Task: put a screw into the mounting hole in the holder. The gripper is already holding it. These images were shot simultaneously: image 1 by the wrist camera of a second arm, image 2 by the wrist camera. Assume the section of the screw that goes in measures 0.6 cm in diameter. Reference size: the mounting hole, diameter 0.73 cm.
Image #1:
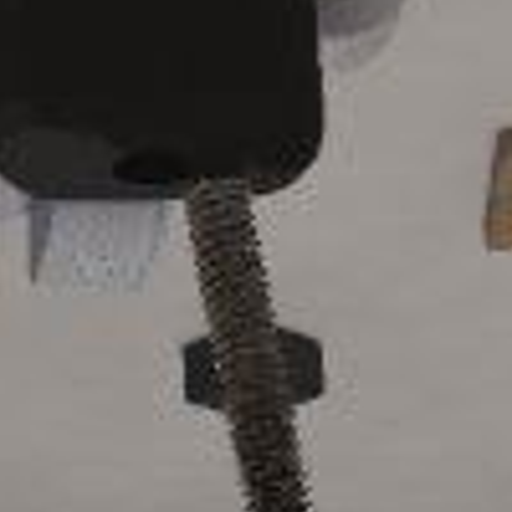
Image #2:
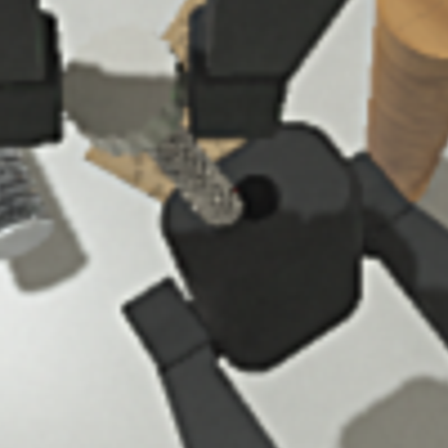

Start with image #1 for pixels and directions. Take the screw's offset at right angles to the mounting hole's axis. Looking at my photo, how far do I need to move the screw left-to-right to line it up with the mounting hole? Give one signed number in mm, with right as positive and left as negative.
-5 mm
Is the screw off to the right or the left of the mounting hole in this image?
The right
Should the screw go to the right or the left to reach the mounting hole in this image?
The left
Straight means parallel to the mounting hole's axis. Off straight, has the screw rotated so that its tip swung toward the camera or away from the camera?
Toward the camera
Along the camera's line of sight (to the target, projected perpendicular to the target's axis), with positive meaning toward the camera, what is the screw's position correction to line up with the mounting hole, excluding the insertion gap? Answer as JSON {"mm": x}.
{"mm": 1}
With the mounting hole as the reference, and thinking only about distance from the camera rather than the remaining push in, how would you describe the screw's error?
Further from the camera than the target
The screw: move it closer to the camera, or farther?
Closer
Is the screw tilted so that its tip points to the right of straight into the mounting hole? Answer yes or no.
no
